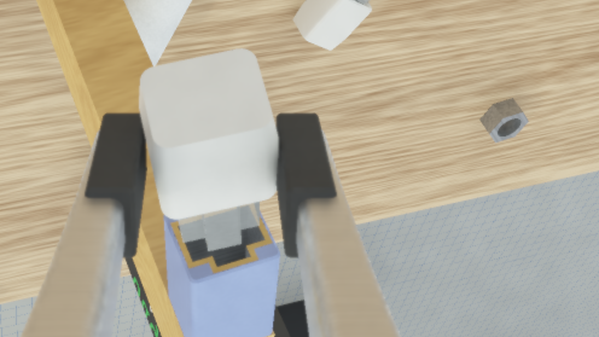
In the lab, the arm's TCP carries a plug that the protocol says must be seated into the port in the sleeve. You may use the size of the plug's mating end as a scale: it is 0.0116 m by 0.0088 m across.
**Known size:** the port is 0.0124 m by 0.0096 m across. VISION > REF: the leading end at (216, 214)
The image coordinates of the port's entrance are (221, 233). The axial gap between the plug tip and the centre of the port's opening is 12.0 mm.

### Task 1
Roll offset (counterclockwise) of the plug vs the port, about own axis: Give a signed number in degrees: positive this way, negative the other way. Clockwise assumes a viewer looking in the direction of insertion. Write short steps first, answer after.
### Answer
Across its leading end, its midline runs from (178, 223) to (254, 206)
Matched to the port, that would run from (180, 227) to (253, 201)
So it's rolled about 8° clockwise
Answer: -8

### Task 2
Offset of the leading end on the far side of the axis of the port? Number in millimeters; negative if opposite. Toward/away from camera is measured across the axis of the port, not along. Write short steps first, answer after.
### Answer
Leading end at (216, 214), port at (221, 233)
Gap along the axis ≈ 12.0 mm
Pushed straight in, it lands at (216, 258)
Its miss has a component of 25.7 px closer to the camera
Scale that way ≈ 5.23 px/mm
Offset = 25.7 / 5.23 = 4.9 mm
Answer: -4.9

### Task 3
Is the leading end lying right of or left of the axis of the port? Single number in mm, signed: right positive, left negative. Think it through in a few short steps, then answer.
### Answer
Leading end at (216, 214), port at (221, 233)
Gap along the axis ≈ 12.0 mm
Pushed straight in, it lands at (216, 258)
Its miss has a component of 4.6 px left
Scale that way ≈ 6.25 px/mm
Offset = 4.6 / 6.25 = 0.7 mm
Answer: -0.7

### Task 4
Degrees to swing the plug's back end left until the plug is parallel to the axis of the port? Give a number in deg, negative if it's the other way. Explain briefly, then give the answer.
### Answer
Leading end at (216, 214)
30 mm back along its center line: (207, 115)
If it were straight, that would be at (218, 76)
The difference has a component of 10.3 px left
At about 8.1 px/mm, that's 10.3 / 8.1 = 1.3 mm
Its back end leans asin(1.3 / 30) = 2° that way, so its leading end points right
Answer: -2

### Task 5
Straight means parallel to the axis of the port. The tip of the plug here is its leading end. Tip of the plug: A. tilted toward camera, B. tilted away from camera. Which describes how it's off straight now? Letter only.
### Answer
B

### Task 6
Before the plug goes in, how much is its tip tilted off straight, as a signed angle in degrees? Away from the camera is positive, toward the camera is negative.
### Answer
+12°

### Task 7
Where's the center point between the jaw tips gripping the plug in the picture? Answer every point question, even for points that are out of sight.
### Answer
(210, 143)

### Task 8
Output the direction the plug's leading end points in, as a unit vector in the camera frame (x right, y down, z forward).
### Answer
[0.04, 0.44, 0.90]

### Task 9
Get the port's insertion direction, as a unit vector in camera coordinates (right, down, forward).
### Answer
[0.00, 0.61, 0.79]

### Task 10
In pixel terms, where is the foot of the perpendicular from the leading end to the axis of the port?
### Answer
(222, 188)
